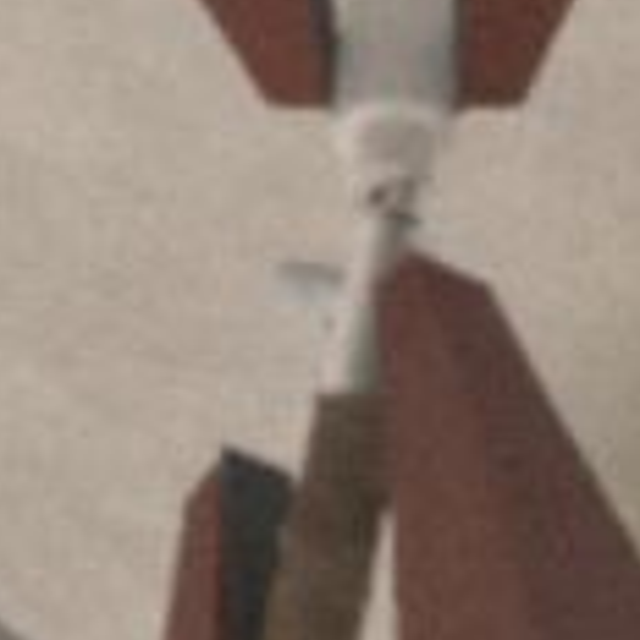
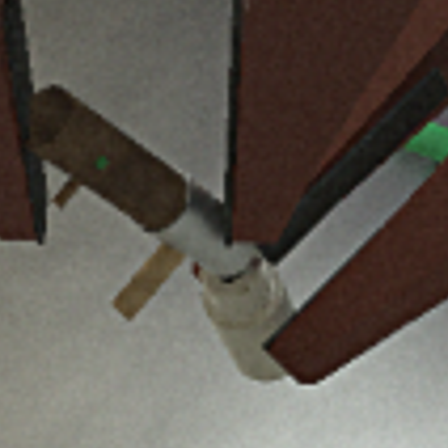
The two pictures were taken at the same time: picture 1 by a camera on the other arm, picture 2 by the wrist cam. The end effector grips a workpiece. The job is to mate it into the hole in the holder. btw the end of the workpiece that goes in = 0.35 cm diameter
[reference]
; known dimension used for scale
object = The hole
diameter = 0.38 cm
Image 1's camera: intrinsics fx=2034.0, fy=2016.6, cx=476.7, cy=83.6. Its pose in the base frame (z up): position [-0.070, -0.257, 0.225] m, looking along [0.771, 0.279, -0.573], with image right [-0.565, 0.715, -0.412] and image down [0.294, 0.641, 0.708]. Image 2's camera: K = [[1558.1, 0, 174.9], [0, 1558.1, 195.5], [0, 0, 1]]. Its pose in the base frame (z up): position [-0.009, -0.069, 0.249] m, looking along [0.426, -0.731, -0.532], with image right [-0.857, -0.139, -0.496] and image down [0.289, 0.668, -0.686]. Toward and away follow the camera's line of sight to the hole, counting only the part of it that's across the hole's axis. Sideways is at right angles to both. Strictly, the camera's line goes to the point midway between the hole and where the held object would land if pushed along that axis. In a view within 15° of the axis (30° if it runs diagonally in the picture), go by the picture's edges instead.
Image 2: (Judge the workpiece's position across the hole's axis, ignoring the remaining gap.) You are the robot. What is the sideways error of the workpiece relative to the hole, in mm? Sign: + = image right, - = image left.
+2.7 mm

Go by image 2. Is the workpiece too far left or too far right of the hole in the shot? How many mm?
Right, 2.7 mm

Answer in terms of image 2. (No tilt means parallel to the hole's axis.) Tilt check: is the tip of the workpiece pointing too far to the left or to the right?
right

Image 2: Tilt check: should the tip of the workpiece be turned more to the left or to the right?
left

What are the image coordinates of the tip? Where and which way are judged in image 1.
(409, 186)

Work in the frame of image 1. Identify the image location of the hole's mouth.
(392, 196)

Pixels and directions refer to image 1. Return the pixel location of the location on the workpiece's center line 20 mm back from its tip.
(360, 411)

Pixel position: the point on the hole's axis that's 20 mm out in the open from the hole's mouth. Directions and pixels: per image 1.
(385, 395)

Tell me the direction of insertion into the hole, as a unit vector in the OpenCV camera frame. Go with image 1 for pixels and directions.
[0.00, -0.76, 0.64]

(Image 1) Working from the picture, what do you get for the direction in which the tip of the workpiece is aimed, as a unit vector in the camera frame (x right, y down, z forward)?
[0.18, -0.90, 0.40]

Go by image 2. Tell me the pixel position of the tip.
(250, 262)

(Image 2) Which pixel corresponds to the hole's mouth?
(230, 269)

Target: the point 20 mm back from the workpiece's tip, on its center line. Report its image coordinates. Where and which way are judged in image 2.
(159, 198)

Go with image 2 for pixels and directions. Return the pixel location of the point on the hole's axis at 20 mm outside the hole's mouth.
(189, 190)

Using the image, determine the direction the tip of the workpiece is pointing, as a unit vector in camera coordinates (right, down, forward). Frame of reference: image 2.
[0.56, 0.40, 0.72]

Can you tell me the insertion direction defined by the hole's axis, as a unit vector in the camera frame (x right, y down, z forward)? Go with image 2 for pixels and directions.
[0.26, 0.50, 0.83]

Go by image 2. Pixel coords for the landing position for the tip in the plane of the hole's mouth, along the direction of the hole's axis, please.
(251, 264)

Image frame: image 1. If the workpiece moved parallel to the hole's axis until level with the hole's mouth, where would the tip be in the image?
(409, 179)

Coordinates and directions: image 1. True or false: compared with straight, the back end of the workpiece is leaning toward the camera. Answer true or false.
false

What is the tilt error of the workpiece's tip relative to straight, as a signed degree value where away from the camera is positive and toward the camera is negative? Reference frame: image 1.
-16.7°

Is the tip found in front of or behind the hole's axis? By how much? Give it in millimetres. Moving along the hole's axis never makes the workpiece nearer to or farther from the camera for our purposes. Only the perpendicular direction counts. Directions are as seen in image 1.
2.4 mm in front
